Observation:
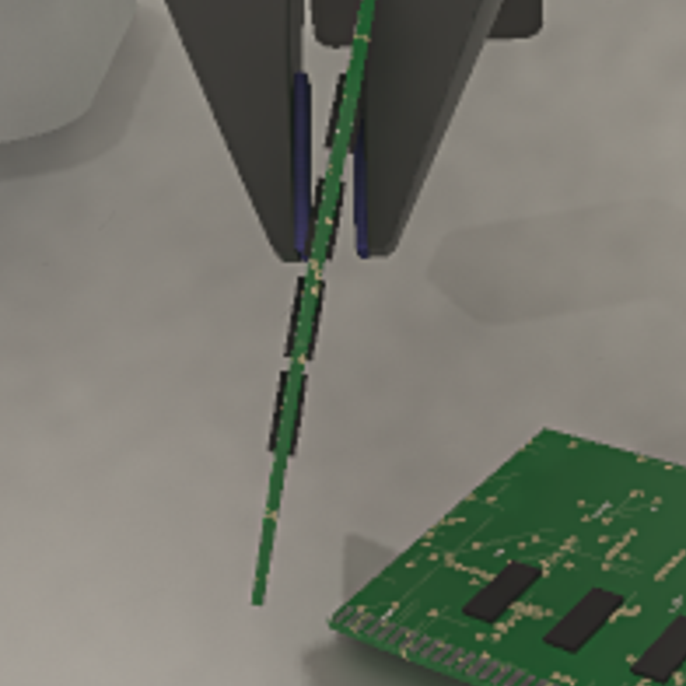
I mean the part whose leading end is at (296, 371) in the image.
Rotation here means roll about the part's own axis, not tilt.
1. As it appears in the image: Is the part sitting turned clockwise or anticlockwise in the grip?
clockwise
